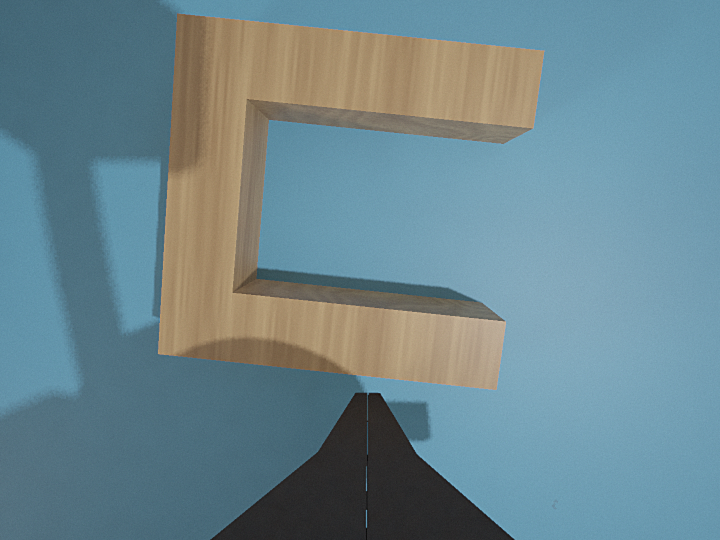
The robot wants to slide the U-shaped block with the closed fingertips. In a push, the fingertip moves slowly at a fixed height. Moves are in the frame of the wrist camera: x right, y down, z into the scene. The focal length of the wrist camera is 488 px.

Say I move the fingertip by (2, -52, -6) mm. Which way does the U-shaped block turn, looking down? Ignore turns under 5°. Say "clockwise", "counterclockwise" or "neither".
counterclockwise

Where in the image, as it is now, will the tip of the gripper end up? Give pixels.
(374, 224)

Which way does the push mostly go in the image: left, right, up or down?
up

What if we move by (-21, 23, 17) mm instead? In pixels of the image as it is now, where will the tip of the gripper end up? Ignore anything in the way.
(302, 467)
